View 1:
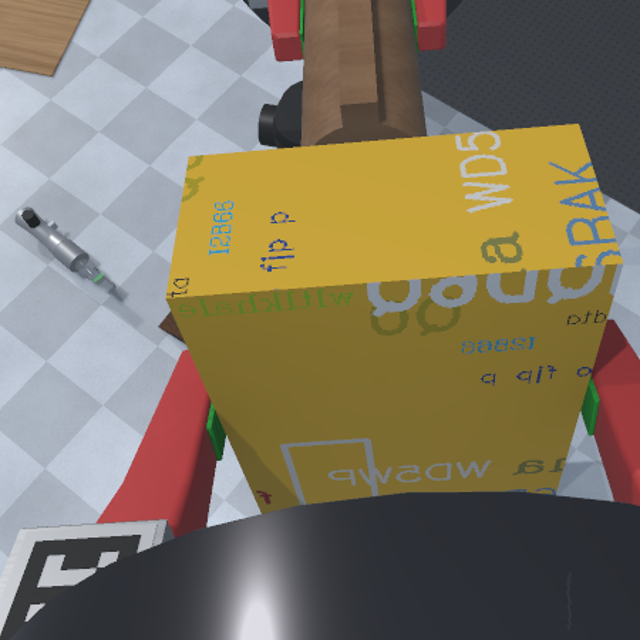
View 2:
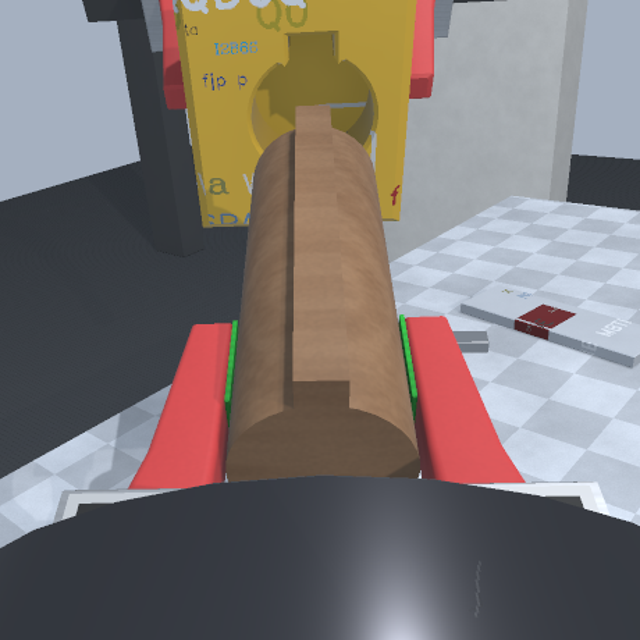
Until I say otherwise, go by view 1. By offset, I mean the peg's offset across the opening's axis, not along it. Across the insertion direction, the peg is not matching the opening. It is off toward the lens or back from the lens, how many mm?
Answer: Back from the lens, 1.5 mm.
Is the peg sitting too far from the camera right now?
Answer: Yes
